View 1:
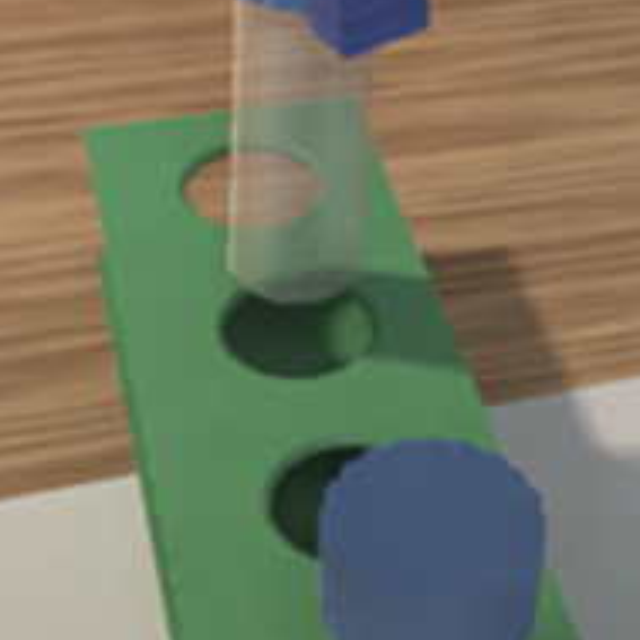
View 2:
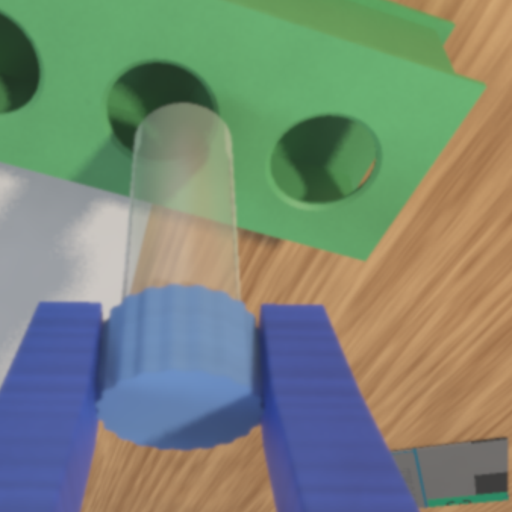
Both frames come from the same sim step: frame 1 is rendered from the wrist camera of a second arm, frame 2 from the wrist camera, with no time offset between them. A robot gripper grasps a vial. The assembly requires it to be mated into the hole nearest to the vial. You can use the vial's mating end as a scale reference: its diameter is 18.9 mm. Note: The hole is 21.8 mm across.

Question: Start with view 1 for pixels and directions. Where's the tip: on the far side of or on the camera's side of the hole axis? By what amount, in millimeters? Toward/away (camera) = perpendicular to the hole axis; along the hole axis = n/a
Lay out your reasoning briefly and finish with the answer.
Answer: View 1: tip at [293, 270], hole at [298, 324]
View 2: tip at [183, 142], hole at [159, 117]
Let g be the gap along the axis, d the offset away from view 1's camera, and s the offset to the right in view 1
s ≈ -0.6 mm
In view 1 it looks 7.9 mm out along the axis: 0.75 g + 0.66 d = 7.9
In view 2 it looks 5.4 mm across the axis (right is positive): 0.96 d - 0.28 s = 5.4
Solving: g = 5.7 mm, d = 5.4 mm
So: 5.4 mm to the far side
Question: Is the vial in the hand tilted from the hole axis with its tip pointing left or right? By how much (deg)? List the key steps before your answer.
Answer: Tip at [293, 270]
30 mm back along its center line: [303, 86]
If it were straight, that would be at [291, 98]
The difference has a component of 12.7 px right
At about 7.4 px/mm, that's 12.7 / 7.4 = 1.7 mm
Its tail end leans asin(1.7 / 30) = 3° that way, so its tip points left
So: 3° left
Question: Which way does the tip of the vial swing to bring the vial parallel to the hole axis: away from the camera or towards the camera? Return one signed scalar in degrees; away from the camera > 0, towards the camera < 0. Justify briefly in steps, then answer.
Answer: If it were straight, the vial would be seen about 51° from end-on
It's seen about 57° from end-on
Its tail end leans 57 - 51 = 6° away from the camera, so its tip points towards the camera
So: +6
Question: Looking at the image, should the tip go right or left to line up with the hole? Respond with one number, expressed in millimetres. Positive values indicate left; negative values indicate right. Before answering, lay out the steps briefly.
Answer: Tip at [293, 270], hole at [298, 324]
Gap along the axis ≈ 5.7 mm
Pushed straight in, it lands at [294, 300]
Its miss has a component of 4.0 px left
Scale that way ≈ 6.84 px/mm
Offset = 4.0 / 6.84 = 0.6 mm
So: -0.6
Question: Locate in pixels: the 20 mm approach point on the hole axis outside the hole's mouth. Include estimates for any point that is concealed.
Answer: [297, 215]
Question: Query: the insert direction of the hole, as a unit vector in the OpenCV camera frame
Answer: [-0.03, 0.76, 0.64]
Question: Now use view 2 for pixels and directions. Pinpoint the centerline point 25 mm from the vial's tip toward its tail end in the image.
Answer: [181, 233]
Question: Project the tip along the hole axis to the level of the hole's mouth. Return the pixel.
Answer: [185, 126]
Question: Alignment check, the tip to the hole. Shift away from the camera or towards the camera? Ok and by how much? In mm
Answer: 1.2 mm towards
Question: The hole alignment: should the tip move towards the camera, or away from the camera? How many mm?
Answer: 1.2 mm towards
